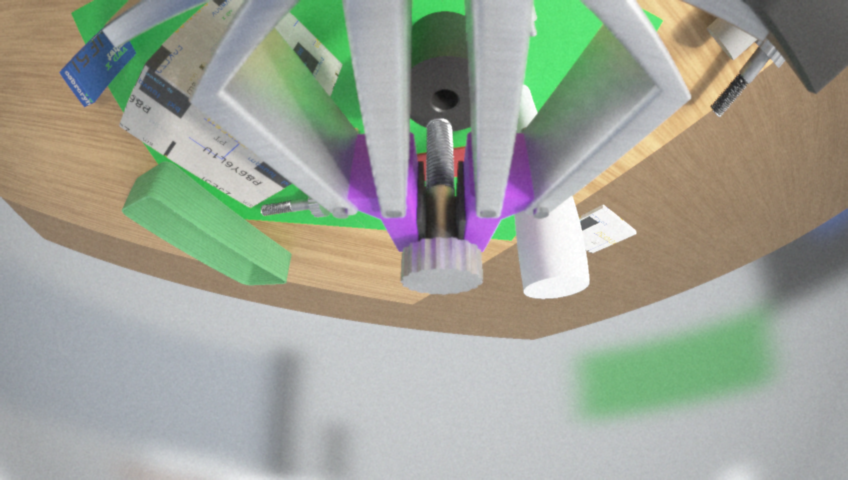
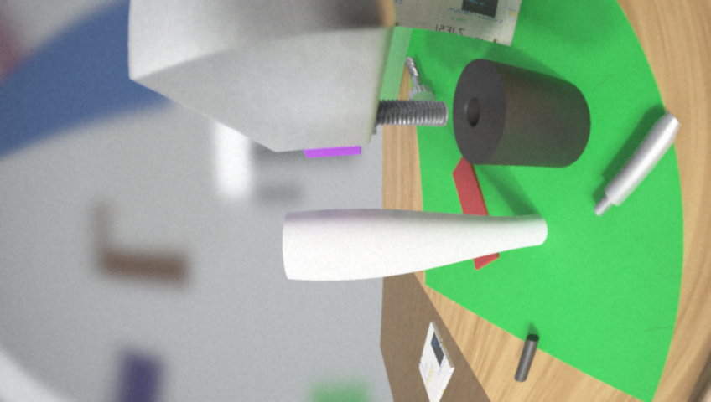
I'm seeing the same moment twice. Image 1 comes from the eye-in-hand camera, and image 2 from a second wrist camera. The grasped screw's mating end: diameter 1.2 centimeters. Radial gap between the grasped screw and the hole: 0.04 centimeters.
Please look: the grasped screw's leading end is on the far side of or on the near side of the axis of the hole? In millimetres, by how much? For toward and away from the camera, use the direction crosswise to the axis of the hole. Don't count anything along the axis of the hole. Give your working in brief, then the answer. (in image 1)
Image 1: tip at [438, 126], hole at [444, 101]
Image 2: tip at [443, 113], hole at [471, 111]
Let g be the gap along the axis, d the offset away from image 1's camera, and s the offset to the right in image 1
s ≈ -3.0 mm
In image 1 it looks 12.3 mm out along the axis: 0.62 g + 0.79 d + 0.01 s = 12.3
In image 2 it looks 12.7 mm out along the axis: 0.87 g + 0.4 d - 0.29 s = 12.7
Solving: g = 10.0 mm, d = 7.7 mm
Answer: 7.7 mm to the far side

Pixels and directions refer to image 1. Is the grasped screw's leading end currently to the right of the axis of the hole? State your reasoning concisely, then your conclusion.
Tip at [438, 126], hole at [444, 101]
Gap along the axis ≈ 10.1 mm
Pushed straight in, it lands at [438, 113]
Its miss has a component of 6.2 px left
Scale that way ≈ 2.09 px/mm
Offset = 6.2 / 2.09 = 3.0 mm
Answer: No

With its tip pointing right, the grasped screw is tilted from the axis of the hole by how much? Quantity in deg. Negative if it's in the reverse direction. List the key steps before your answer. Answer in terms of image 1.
Tip at [438, 126]
50 mm back along its center line: [440, 219]
If it were straight, that would be at [438, 217]
The difference has a component of 1.9 px right
At about 2.63 px/mm, that's 1.9 / 2.63 = 0.7 mm
Its tail end leans asin(0.7 / 50) = 1° that way, so its tip points left
Answer: -1

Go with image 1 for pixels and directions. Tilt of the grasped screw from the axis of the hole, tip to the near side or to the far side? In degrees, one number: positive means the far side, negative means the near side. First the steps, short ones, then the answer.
If it were straight, the grasped screw would be seen about 43° from end-on
It's seen about 44° from end-on
Its tail end leans 44 - 43 = 1° to the far side, so its tip points to the near side
Answer: -1

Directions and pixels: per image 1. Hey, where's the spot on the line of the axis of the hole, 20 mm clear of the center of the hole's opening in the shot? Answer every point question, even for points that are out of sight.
[445, 129]

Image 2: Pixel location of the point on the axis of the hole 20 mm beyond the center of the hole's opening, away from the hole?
[429, 108]

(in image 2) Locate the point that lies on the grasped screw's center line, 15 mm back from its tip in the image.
[411, 112]

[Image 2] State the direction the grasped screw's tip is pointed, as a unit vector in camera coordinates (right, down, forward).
[1.00, -0.05, 0.07]

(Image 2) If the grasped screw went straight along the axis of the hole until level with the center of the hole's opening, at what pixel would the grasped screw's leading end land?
[463, 115]
